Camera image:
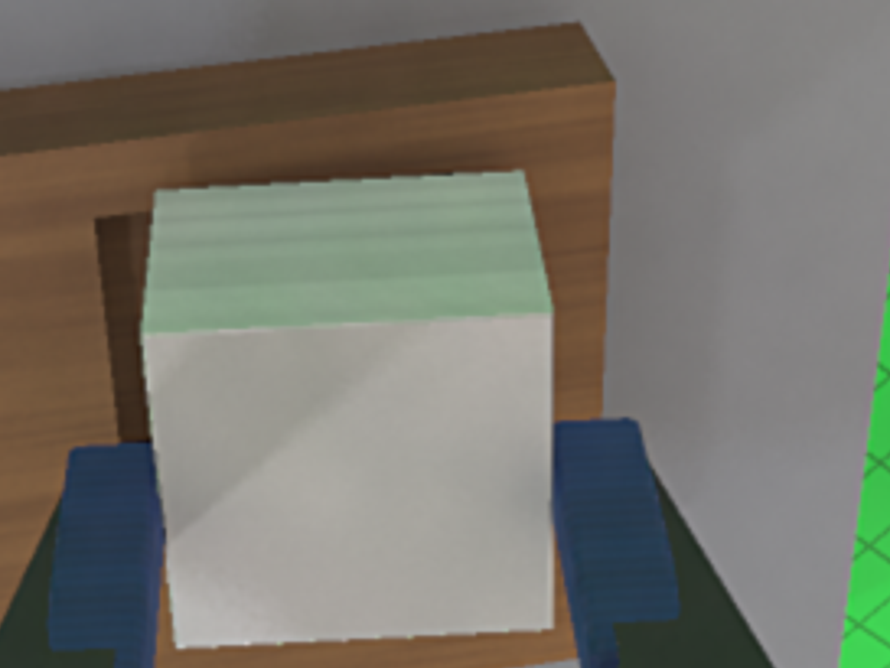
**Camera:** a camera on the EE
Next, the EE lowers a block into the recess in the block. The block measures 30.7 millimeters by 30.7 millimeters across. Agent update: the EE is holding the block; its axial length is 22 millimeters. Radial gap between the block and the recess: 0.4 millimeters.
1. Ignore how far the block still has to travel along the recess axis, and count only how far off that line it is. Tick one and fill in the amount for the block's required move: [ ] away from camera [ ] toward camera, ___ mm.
Away from camera, 3 mm

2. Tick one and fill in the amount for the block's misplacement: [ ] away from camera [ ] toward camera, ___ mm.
Toward camera, 3 mm

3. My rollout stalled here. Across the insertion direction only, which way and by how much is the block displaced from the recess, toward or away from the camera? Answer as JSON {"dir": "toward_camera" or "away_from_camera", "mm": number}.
{"dir": "toward_camera", "mm": 3}

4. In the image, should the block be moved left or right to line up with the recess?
Left

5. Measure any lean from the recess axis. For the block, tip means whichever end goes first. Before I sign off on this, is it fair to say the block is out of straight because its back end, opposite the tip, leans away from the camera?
No

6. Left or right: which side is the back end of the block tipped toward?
Left

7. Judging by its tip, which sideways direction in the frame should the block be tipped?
Left

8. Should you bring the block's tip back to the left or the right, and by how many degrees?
The left, 8°
